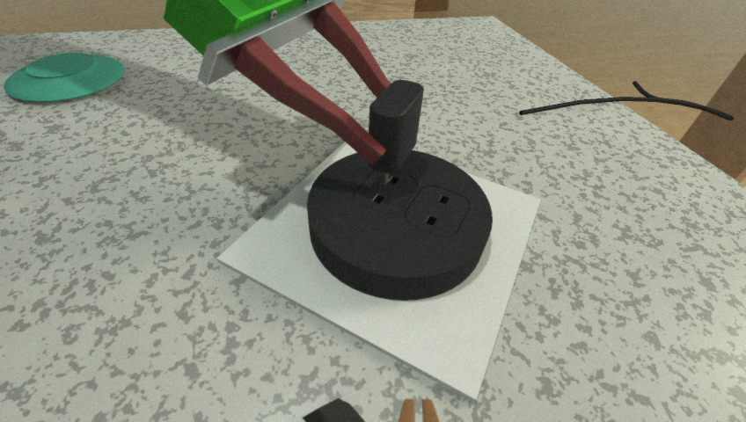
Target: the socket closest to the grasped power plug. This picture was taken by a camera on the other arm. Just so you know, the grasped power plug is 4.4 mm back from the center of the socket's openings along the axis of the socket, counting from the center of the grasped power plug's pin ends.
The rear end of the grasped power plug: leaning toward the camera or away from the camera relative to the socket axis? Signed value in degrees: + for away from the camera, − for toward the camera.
-1
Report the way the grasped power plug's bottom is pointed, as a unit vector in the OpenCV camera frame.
[-0.04, 0.71, 0.71]
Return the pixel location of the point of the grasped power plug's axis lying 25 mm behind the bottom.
[393, 142]
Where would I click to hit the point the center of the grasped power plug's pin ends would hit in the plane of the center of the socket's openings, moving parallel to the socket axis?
[390, 178]
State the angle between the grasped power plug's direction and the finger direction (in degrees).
56°
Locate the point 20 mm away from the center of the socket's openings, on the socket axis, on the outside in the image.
[388, 164]
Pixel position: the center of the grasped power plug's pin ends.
[390, 173]
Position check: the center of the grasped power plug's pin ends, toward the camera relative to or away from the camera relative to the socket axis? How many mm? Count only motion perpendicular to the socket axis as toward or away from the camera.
Away, 11.9 mm
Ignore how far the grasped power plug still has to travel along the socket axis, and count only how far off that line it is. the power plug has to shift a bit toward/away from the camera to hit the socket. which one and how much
toward, 11.9 mm
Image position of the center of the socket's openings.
[386, 189]
